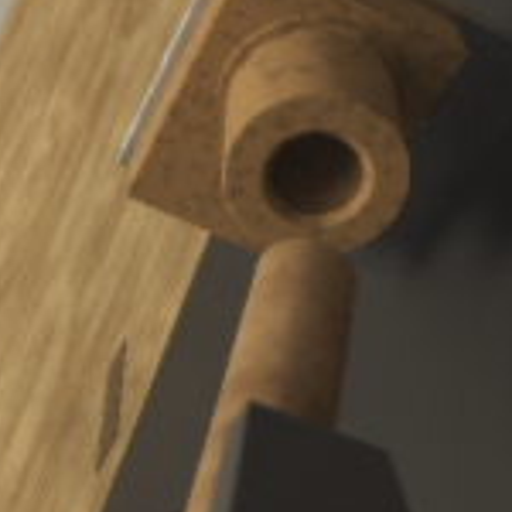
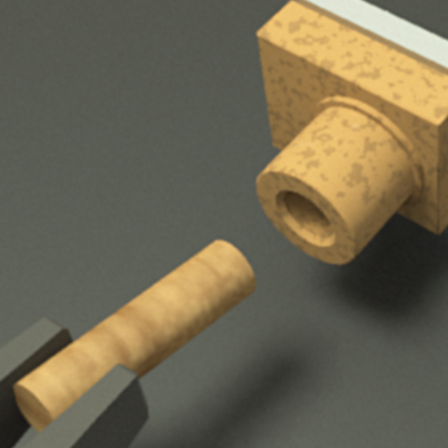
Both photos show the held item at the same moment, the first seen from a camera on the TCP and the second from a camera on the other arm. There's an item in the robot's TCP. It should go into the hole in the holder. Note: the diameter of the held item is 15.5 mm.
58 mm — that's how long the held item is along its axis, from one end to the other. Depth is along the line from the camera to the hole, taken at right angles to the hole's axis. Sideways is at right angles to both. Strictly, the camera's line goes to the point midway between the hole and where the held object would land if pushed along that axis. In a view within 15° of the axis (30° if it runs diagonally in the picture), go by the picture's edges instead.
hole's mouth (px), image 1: (317, 180)
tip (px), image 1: (306, 280)
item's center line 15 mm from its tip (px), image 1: (292, 345)
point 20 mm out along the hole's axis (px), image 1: (322, 248)
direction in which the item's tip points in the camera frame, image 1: [0.16, -0.63, 0.76]
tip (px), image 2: (233, 267)
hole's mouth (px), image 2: (305, 218)
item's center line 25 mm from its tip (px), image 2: (154, 325)
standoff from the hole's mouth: 21.6 mm
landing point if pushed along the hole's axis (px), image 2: (288, 209)
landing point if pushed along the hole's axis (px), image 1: (302, 204)

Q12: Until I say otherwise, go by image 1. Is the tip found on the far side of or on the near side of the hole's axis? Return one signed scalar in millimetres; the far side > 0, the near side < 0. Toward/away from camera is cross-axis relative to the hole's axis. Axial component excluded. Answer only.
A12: 4.5

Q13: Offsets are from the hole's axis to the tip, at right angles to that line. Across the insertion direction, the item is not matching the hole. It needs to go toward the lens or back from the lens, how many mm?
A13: Toward the lens, 4.5 mm.

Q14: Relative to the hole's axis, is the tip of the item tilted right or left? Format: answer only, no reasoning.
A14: right
